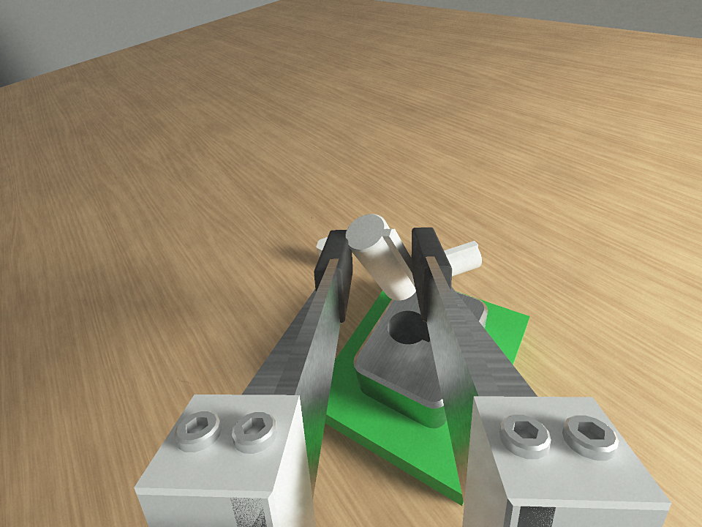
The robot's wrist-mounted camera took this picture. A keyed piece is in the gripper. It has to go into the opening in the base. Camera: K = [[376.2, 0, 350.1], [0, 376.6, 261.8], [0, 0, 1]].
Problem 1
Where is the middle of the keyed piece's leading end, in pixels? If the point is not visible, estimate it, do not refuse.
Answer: (401, 284)
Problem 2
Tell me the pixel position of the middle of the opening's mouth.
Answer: (407, 326)
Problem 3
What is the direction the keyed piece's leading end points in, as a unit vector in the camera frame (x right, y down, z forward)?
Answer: [0.41, 0.48, 0.77]
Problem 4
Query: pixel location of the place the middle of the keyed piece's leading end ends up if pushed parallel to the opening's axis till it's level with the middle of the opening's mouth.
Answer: (403, 310)
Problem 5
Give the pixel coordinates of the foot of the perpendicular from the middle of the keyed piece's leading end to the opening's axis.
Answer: (406, 301)
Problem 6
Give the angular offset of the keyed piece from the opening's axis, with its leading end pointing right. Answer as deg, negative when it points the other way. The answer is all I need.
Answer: 16
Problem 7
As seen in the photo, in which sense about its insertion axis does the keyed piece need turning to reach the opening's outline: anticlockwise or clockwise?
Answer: clockwise
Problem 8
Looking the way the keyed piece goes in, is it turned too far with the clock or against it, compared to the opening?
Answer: Against it
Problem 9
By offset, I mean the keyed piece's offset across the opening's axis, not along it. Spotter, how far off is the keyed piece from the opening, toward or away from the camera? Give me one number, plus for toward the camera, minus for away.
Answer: -11 mm
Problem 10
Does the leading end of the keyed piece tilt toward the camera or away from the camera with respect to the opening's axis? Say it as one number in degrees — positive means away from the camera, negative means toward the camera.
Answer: 13
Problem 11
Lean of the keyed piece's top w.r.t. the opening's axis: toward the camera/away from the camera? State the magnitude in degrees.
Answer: Toward, 13 degrees
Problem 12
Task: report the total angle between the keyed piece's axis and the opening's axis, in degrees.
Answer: 20 degrees
